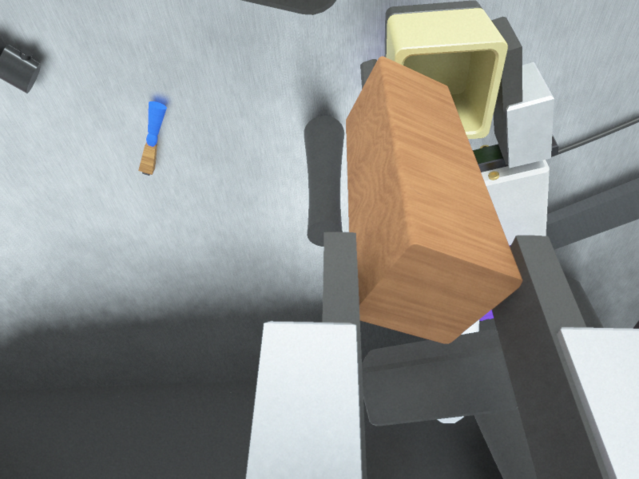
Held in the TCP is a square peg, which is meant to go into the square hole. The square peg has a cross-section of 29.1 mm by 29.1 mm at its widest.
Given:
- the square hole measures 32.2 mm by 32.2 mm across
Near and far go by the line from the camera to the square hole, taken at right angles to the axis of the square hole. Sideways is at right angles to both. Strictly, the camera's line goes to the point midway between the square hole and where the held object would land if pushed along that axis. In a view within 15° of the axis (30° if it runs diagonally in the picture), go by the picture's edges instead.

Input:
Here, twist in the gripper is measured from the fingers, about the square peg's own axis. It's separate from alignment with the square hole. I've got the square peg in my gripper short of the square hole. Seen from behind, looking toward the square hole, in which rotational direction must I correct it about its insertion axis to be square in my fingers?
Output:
Counter-clockwise
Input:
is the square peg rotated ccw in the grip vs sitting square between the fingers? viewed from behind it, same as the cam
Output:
no
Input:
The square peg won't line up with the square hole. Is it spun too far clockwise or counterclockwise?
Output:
It's spun 28° too far clockwise.
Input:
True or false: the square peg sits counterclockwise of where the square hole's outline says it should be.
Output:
False.
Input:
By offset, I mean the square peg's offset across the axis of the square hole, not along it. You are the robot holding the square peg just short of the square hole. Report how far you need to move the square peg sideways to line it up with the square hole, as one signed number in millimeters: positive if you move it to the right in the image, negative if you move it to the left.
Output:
+18.2 mm
